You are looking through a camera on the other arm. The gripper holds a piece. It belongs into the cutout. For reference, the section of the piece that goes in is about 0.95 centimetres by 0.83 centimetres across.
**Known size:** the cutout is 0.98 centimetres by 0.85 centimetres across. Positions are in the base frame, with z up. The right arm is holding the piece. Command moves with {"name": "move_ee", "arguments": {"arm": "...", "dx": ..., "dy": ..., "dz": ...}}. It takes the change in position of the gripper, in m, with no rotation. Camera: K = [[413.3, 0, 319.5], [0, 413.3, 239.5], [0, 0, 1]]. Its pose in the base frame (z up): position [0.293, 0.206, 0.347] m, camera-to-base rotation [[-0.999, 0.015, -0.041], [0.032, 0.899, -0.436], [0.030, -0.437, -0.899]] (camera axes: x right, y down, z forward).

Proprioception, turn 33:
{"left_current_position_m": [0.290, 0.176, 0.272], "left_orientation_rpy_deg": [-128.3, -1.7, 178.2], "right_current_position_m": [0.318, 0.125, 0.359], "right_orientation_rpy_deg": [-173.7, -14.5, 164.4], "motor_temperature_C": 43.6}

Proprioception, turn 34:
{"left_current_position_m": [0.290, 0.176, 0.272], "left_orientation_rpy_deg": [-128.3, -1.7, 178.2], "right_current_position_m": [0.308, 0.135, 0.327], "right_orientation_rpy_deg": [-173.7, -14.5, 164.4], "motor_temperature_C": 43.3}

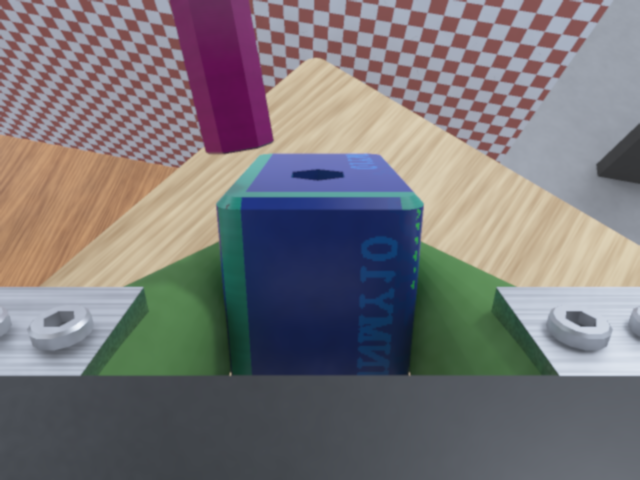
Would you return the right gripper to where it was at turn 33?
{"name": "move_ee", "arguments": {"arm": "right", "dx": 0.010, "dy": -0.010, "dz": 0.032}}
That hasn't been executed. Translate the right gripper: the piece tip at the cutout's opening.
{"name": "move_ee", "arguments": {"arm": "right", "dx": -0.011, "dy": -0.002, "dz": -0.010}}
